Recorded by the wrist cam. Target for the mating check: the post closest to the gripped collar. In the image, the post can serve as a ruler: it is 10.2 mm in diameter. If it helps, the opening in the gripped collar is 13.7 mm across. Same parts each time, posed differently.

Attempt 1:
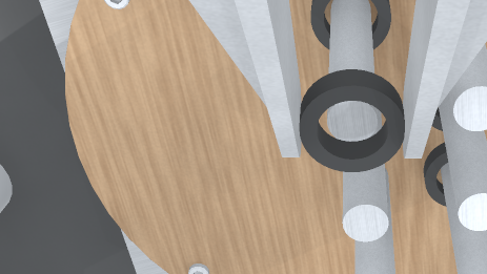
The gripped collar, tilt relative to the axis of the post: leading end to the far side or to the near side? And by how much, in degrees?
6.4° to the near side

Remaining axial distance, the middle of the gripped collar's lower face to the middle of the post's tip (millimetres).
3.6 mm

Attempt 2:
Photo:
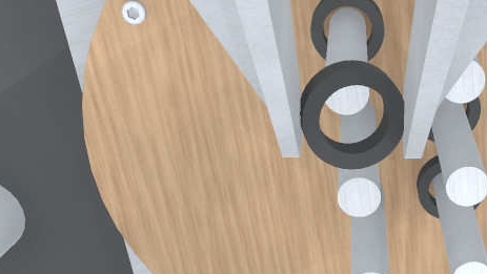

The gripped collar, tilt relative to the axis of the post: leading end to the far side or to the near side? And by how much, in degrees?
1.2° to the far side

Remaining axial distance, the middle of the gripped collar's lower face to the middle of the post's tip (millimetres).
20.2 mm

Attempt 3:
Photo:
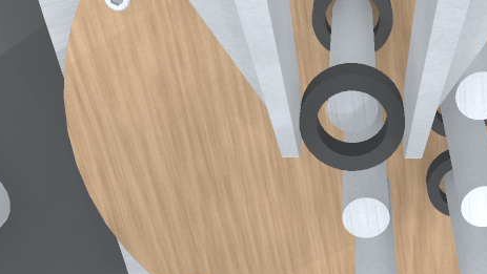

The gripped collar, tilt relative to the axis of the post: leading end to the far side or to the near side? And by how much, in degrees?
0.0°

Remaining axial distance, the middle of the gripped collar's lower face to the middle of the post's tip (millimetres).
1.2 mm

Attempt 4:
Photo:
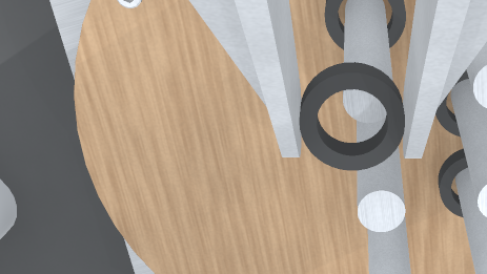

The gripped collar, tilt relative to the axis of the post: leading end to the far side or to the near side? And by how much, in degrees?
0.1° to the near side

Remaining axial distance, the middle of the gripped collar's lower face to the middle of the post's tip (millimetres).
0.3 mm

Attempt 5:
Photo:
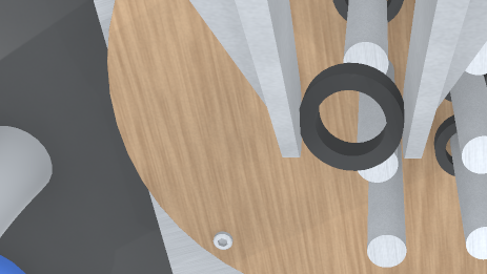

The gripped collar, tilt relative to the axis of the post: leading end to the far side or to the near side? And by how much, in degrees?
0.1° to the far side

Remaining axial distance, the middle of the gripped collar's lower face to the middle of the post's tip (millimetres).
28.0 mm
